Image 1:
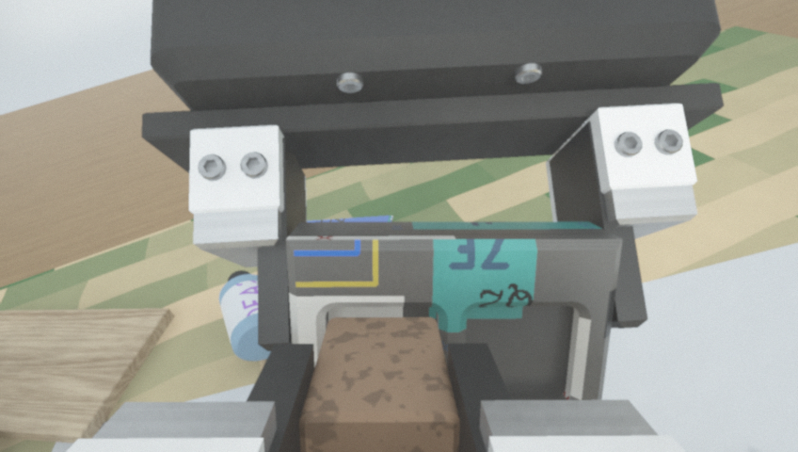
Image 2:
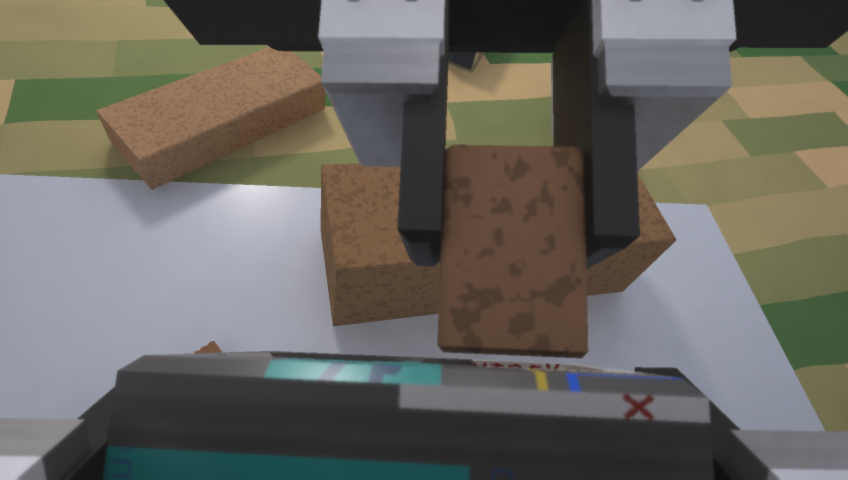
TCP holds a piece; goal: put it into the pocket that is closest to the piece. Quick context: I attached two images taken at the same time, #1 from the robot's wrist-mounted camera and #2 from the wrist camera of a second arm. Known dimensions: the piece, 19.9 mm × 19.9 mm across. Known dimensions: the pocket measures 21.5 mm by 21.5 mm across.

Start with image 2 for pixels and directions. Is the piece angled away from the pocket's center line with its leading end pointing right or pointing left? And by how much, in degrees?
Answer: 0°
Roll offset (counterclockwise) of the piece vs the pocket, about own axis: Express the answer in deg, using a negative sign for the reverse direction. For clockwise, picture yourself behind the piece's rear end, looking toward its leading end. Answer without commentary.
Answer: 0
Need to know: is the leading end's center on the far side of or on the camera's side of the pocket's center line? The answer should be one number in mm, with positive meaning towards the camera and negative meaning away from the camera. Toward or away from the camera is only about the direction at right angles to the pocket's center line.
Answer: 0.4
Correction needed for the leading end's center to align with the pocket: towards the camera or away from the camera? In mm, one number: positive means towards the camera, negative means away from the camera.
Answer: -0.4
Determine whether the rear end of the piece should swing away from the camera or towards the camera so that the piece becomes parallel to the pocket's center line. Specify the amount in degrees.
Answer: 0°
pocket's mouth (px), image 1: (382, 362)
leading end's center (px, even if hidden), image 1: (382, 364)
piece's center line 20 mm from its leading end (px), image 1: (381, 435)
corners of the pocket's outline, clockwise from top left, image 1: (323, 310), (439, 309), (436, 411), (327, 411)
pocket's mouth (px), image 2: (504, 363)
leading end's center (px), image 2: (504, 354)
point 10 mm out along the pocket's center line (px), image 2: (505, 297)
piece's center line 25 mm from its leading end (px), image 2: (505, 193)
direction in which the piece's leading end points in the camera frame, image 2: [-0.04, 0.98, -0.19]
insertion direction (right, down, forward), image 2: [-0.04, 0.98, -0.19]
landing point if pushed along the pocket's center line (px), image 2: (504, 364)
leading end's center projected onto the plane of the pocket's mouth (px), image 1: (382, 360)
